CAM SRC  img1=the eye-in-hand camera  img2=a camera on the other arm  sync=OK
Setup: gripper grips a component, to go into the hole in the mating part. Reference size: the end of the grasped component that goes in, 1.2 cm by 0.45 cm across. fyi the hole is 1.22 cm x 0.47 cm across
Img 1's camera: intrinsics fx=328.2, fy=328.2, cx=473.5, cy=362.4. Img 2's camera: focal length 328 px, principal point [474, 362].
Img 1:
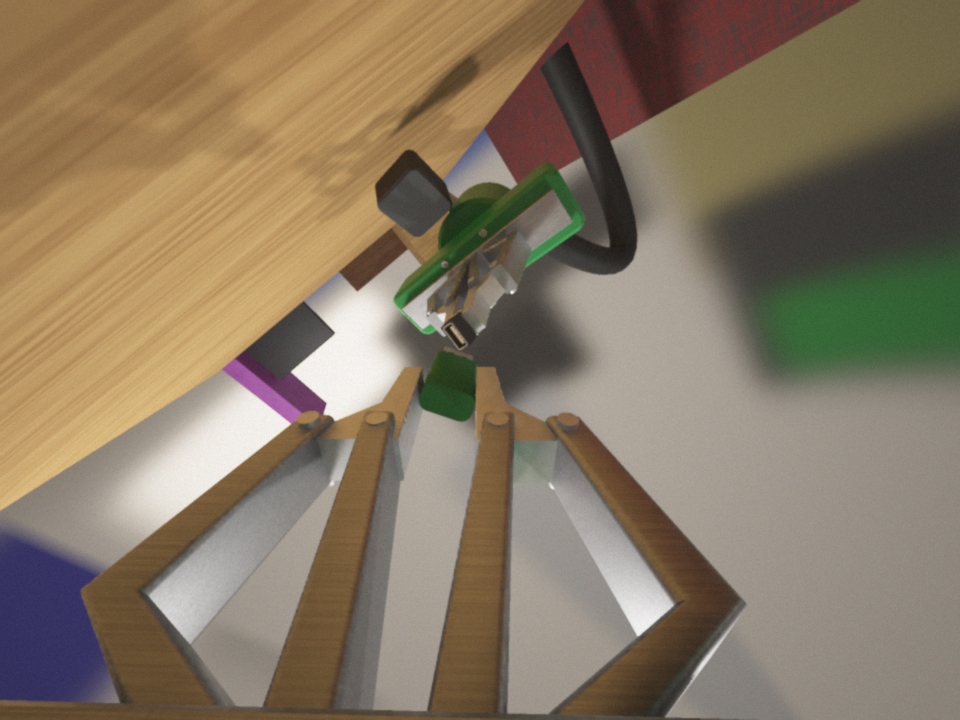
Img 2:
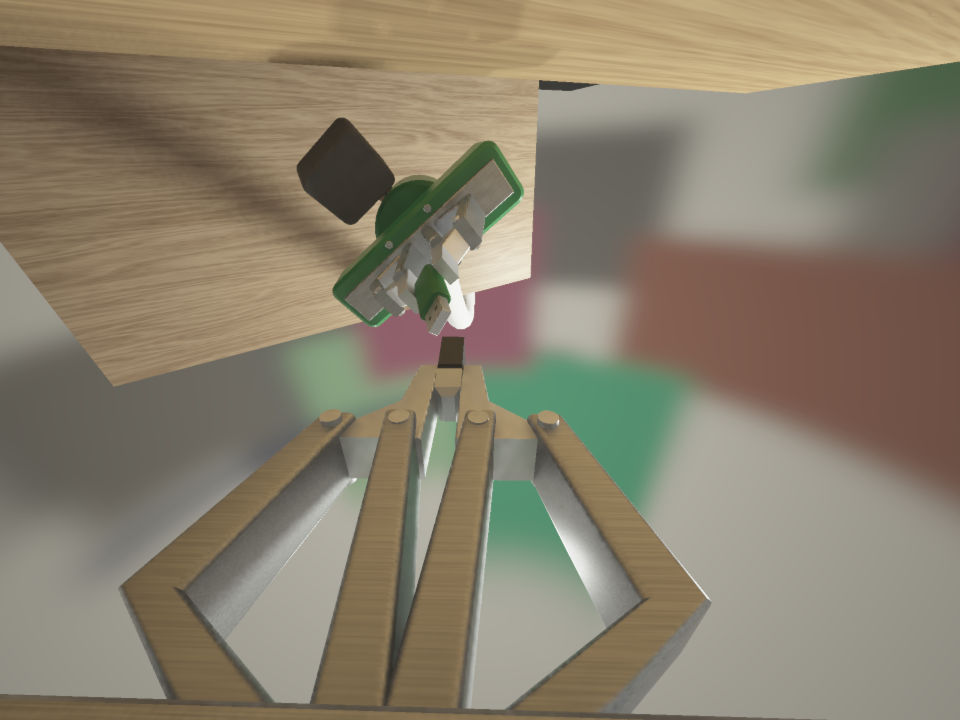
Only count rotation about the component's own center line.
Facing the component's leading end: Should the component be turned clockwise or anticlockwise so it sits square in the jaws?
Clockwise
